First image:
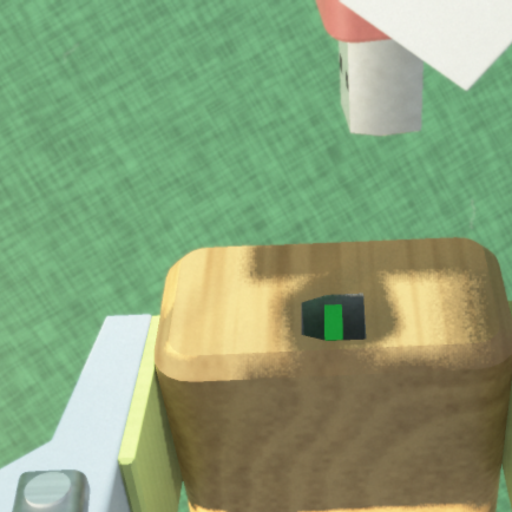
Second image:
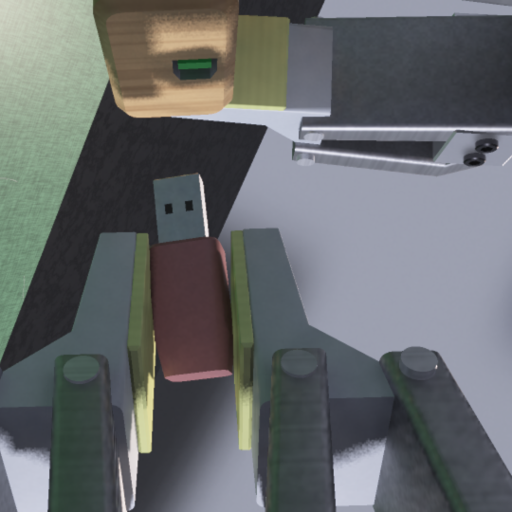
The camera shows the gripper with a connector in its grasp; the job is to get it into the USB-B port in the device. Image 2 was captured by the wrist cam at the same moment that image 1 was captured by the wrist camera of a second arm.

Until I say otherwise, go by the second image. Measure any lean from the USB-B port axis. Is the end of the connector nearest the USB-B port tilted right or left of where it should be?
left
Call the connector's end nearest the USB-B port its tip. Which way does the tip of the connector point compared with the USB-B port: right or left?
Left
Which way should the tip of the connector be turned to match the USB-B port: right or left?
Right
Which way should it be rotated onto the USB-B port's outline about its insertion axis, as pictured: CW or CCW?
CW
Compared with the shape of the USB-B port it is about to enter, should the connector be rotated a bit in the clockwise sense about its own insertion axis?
Yes
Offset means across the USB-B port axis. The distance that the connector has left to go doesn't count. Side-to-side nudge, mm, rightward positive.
3.8 mm
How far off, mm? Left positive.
3.8 mm
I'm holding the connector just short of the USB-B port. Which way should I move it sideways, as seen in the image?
Right.
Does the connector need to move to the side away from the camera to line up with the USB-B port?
Yes
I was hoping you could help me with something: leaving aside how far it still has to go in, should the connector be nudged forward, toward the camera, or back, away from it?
back
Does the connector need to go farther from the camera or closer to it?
Farther from the camera, by 6.1 mm.
